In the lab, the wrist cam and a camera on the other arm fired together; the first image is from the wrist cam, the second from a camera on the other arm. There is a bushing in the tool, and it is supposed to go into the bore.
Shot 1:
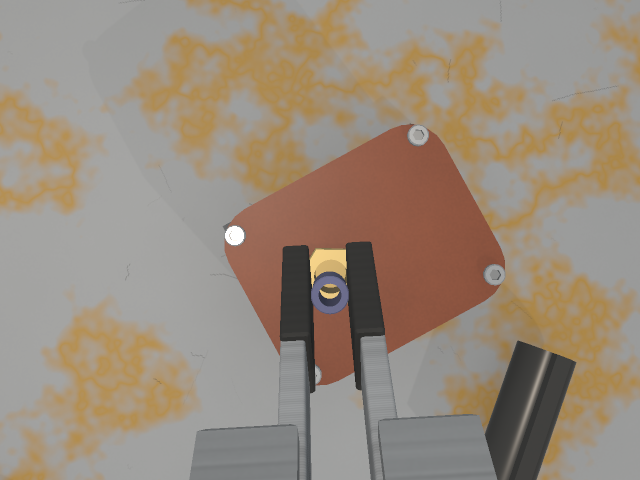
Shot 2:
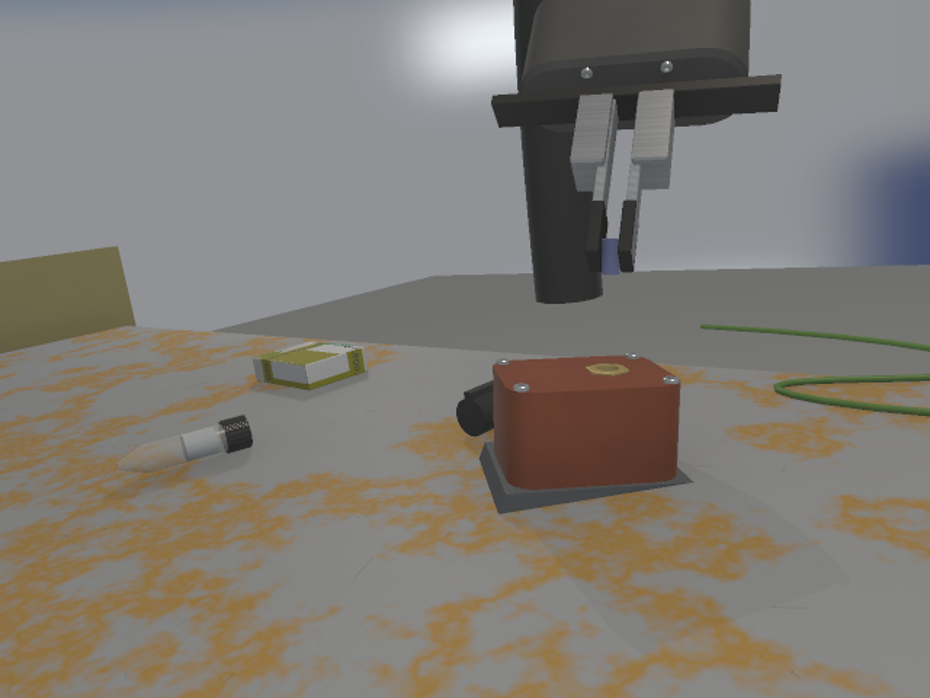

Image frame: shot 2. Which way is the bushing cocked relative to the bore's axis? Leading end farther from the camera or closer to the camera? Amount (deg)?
0°
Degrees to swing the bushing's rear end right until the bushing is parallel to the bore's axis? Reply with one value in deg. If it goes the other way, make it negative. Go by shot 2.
0
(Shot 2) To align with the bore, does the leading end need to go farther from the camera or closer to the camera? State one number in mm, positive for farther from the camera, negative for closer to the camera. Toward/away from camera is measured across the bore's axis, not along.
0.4
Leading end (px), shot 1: (329, 288)
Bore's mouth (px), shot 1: (331, 276)
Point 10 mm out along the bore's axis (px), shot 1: (331, 279)
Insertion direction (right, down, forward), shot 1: [0.01, 0.00, 1.00]
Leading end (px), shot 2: (610, 273)
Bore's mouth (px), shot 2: (607, 368)
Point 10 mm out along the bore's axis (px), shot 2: (608, 344)
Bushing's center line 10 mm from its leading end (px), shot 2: (611, 249)
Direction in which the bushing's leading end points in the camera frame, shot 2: [0.02, 0.98, 0.21]
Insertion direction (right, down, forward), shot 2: [0.02, 0.98, 0.21]
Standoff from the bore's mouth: 39.9 mm
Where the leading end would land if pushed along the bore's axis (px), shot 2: (608, 368)
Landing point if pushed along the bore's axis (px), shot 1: (329, 275)
